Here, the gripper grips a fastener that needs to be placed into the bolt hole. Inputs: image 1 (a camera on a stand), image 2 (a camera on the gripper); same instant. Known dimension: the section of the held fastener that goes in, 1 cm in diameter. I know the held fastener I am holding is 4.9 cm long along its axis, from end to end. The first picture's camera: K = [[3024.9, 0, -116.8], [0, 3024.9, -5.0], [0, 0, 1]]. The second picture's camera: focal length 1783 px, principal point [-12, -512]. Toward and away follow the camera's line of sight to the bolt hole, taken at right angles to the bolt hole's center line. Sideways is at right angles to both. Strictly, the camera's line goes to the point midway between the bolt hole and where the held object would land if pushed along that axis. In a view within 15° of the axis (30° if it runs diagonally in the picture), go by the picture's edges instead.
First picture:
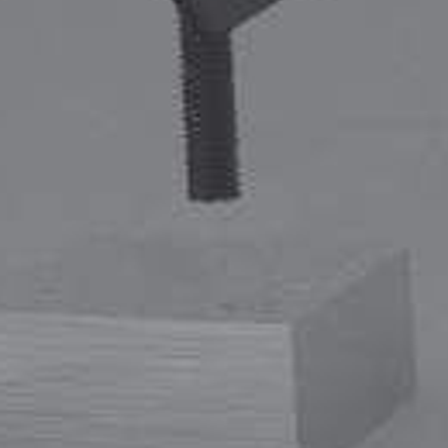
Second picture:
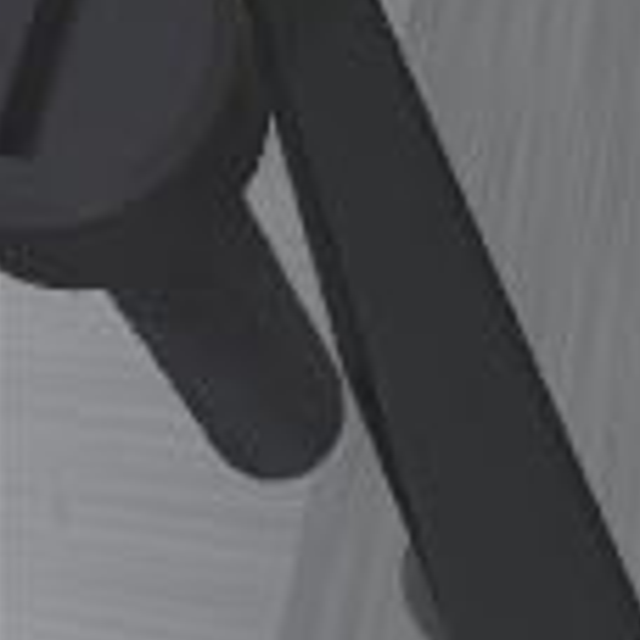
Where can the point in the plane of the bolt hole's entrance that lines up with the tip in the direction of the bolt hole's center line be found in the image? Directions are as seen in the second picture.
[339, 517]
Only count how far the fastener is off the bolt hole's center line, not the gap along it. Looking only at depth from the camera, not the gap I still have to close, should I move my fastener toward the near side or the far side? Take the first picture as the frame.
Toward the far side.
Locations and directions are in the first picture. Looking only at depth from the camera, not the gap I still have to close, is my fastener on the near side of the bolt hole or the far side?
It's on the near side.
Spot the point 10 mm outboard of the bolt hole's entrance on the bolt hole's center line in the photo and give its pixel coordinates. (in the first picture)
[246, 252]
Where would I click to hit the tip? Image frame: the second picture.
[275, 406]
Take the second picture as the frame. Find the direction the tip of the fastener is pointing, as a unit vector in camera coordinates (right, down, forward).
[0.33, 0.71, 0.63]
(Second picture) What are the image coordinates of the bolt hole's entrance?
[474, 581]
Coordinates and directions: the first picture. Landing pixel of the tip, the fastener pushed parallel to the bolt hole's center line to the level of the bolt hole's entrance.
[220, 318]
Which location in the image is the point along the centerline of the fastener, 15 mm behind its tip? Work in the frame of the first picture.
[209, 114]
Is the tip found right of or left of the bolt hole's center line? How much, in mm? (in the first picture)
5.3 mm left
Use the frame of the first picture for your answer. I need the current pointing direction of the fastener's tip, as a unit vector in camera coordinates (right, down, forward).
[0.07, 0.99, 0.12]
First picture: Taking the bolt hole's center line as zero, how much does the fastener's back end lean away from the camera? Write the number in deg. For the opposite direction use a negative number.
-1
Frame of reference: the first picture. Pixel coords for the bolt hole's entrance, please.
[249, 305]
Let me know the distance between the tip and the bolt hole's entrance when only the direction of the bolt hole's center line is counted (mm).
22.1
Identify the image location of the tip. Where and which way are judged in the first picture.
[214, 197]
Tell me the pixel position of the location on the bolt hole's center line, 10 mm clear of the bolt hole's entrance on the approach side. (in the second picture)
[452, 535]
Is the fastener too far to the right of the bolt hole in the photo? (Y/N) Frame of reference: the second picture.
N
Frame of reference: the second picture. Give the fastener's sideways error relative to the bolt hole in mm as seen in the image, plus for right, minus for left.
-6.6 mm
